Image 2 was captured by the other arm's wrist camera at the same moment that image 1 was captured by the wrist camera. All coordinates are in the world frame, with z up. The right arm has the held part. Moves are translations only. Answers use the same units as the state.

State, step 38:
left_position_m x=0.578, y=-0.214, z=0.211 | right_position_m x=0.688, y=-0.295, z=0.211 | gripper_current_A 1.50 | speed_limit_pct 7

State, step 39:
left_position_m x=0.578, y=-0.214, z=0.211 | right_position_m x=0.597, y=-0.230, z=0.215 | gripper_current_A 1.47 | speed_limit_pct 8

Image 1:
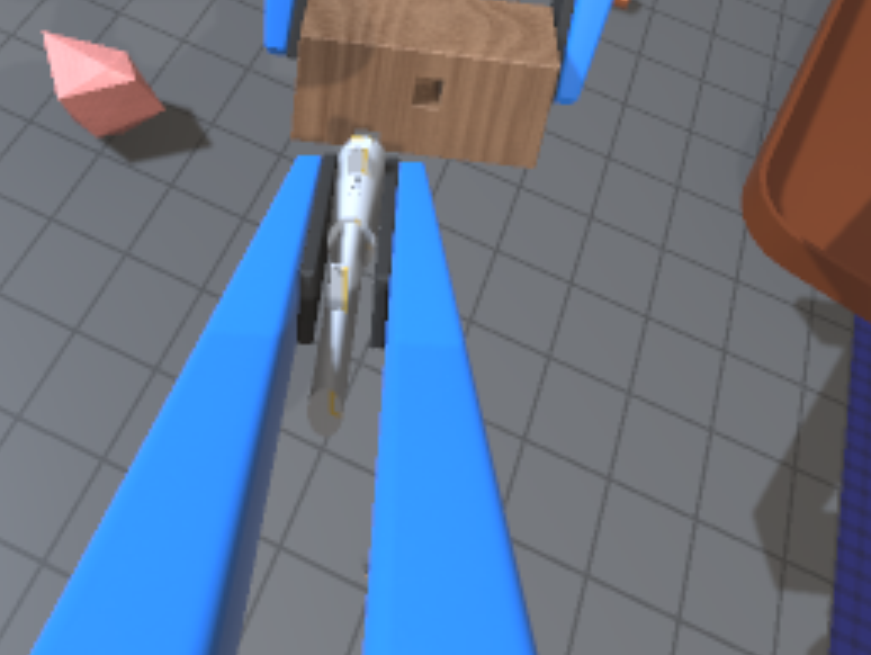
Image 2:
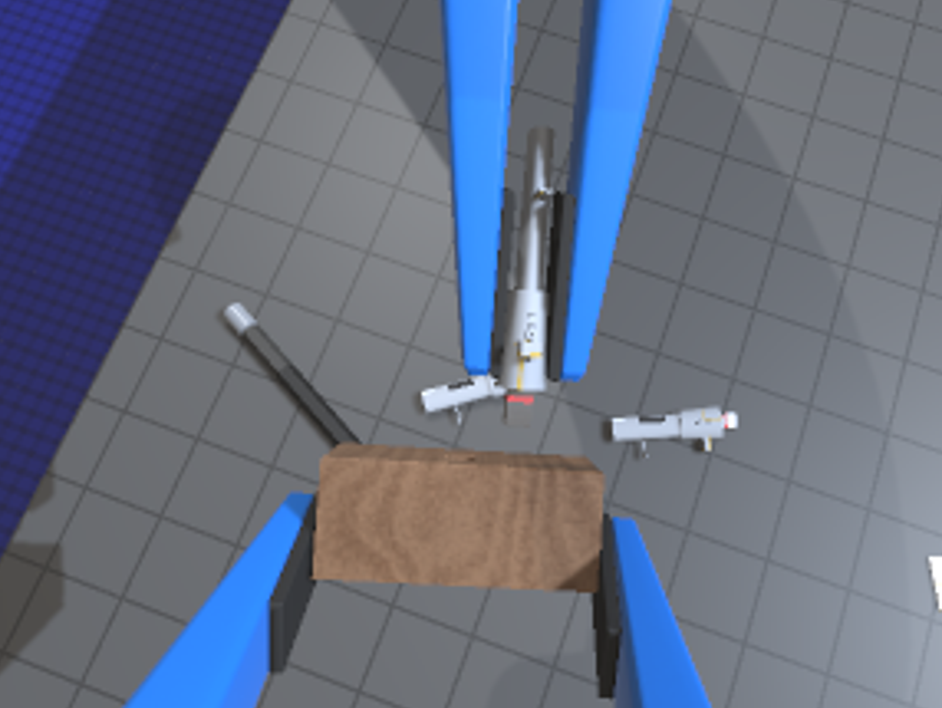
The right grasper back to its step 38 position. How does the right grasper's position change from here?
x=0.091, y=-0.065, z=-0.004
